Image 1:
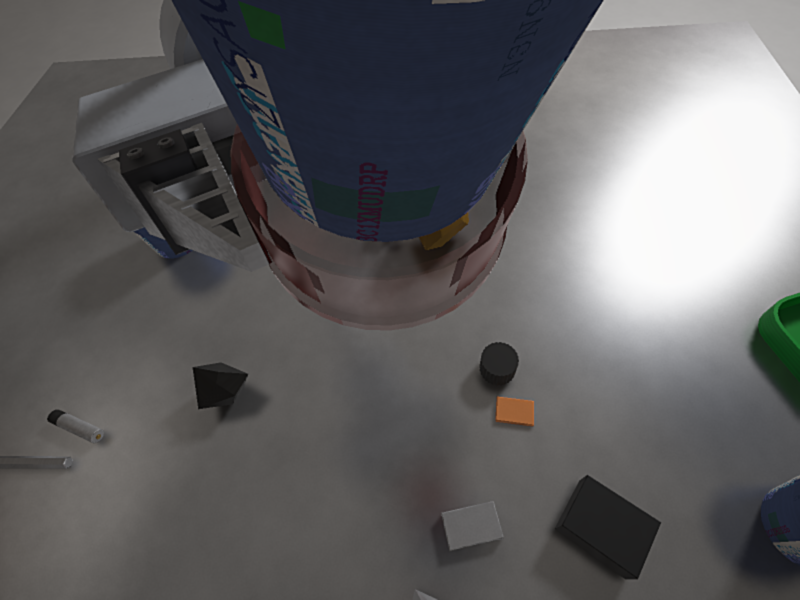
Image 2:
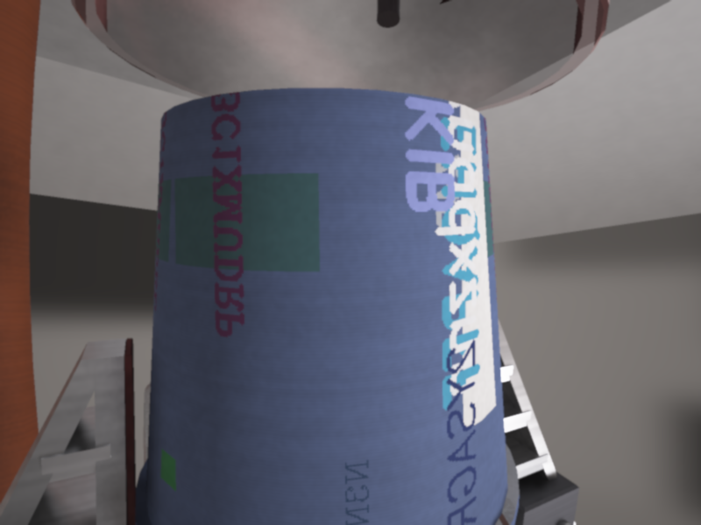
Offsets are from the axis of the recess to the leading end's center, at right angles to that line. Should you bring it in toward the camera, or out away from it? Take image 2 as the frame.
In toward the camera
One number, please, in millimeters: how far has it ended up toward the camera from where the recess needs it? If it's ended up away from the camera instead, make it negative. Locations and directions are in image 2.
-4.4 mm
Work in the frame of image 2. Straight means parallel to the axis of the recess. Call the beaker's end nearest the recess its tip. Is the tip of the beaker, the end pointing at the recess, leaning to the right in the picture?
No
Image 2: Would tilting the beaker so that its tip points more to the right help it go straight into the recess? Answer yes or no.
yes
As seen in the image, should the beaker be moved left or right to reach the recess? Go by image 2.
Right
